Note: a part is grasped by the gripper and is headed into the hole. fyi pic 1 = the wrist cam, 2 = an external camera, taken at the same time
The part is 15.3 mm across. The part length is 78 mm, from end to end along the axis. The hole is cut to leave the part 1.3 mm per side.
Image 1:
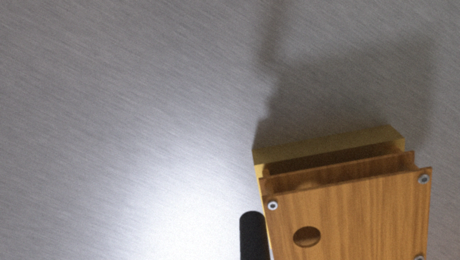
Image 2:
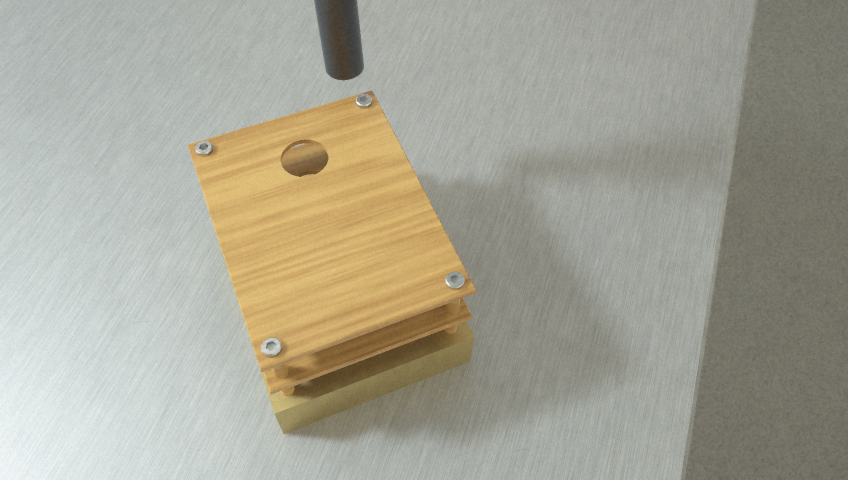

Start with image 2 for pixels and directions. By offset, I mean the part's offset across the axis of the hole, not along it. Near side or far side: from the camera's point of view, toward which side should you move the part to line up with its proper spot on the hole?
Near side

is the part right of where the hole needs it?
yes

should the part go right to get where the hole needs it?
no

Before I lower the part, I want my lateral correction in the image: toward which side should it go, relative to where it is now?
The left.
